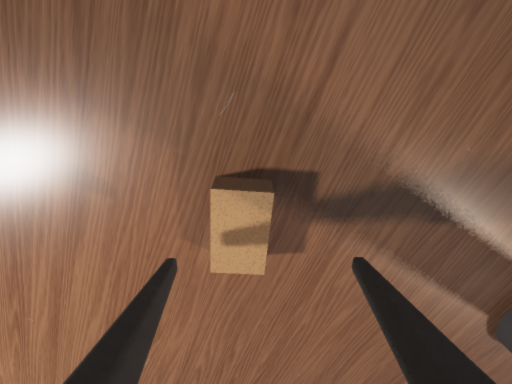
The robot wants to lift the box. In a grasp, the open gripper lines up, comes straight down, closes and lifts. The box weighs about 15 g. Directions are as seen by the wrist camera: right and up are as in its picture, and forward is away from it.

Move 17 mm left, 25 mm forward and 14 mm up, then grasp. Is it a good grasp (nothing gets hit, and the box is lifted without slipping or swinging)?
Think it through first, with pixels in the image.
Open fingertips: (165, 234) and (315, 233)
Their height above the table: 14 mm
Way in: clear.
The fingers overlap it by 9 mm from their tips.
Width at the pads: 39 mm
Once gripped, the pads press on it head-on.
Weight: about 15 g
Center of mass: (240, 226), 4 mm horizontally from the middle of where it's gripped
The pads can hold that.
Answer: Yes.
